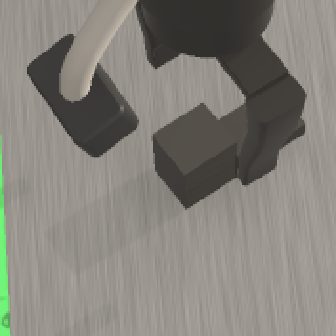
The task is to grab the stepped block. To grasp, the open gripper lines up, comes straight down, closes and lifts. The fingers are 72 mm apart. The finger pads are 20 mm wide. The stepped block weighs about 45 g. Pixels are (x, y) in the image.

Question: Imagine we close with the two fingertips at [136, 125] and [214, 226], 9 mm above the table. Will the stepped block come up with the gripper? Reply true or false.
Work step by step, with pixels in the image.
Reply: Way in: clear.
The fingers overlap it by 30 mm from their tips.
Width at the pads: 28 mm
Once gripped, the pads press on it head-on.
Weight: about 45 g
Center of mass: [211, 149], 22 mm horizontally from the middle of where it's gripped
The pads can hold that.
Answer: true
